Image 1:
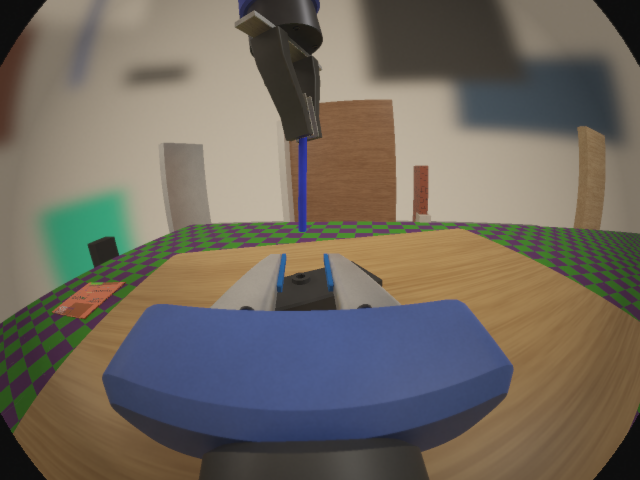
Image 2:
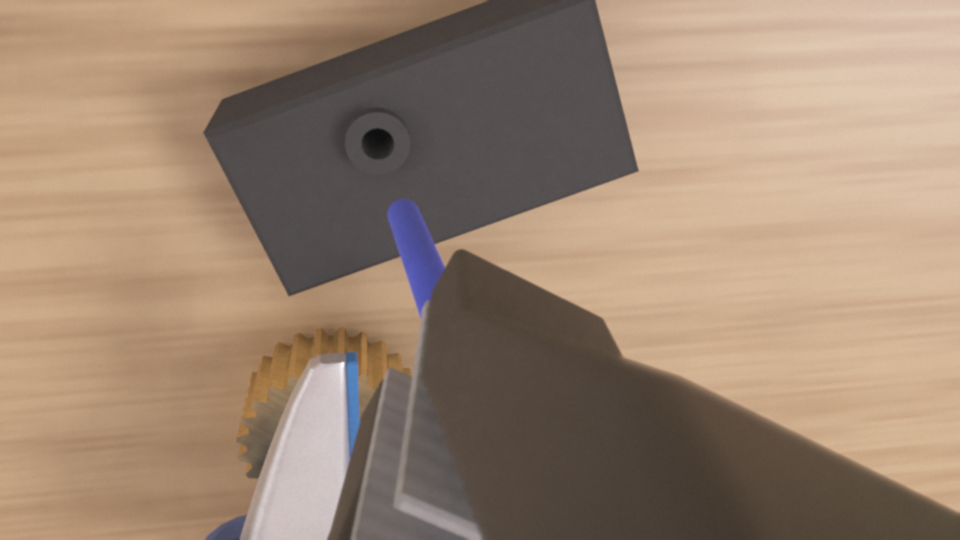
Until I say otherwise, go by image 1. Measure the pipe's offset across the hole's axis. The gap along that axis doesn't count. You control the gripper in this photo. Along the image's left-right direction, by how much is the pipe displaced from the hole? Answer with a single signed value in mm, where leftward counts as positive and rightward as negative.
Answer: -4.3 mm
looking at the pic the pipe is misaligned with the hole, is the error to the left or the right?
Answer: to the right
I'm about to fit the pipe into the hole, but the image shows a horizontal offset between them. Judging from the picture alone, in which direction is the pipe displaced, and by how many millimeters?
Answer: Right, 4.3 mm.
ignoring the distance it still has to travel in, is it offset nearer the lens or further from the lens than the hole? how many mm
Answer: nearer the lens, 1.8 mm
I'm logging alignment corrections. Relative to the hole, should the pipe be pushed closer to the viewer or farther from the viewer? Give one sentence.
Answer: It should be pushed farther from the viewer.
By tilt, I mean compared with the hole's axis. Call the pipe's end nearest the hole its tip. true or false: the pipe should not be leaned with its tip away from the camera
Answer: false
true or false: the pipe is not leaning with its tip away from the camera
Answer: true
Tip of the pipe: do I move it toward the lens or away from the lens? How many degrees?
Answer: Away from the lens, 7°
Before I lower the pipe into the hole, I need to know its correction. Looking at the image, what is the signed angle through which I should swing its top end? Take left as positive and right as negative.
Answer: 4°
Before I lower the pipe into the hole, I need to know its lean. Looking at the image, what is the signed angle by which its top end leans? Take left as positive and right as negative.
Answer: -4°
